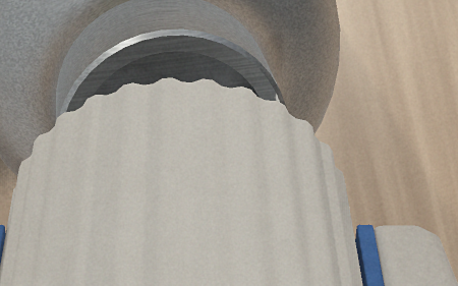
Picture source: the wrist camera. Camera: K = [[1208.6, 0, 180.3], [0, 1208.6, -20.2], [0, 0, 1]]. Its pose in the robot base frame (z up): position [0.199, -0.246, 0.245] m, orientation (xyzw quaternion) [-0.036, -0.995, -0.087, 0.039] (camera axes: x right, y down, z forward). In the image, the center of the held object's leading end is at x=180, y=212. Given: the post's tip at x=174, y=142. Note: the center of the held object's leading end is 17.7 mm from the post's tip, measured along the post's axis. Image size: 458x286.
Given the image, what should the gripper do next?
Swing the held object's tail end 8° right and 15° to the near side, pivoting on its leading end. Move the held object 1.0 mm right. Then guide it straight on.
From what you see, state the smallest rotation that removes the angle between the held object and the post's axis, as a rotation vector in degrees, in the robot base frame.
[16, -6, 1]
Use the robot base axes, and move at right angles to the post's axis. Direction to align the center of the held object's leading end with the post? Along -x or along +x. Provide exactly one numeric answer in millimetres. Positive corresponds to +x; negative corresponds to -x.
-1.0
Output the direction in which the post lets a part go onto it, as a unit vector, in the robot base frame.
[0.00, -0.11, -0.99]
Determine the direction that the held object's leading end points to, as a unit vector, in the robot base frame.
[-0.10, -0.37, -0.92]
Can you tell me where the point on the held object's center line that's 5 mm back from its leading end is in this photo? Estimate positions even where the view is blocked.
x=180, y=246
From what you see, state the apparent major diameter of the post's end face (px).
227 px
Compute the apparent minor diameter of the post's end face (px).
207 px
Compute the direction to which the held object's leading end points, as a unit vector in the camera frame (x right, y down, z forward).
[0.00, -0.53, 0.85]
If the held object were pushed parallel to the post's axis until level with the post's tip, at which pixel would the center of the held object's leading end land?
x=165, y=144
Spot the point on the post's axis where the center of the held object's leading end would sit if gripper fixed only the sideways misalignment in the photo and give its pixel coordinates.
x=189, y=210
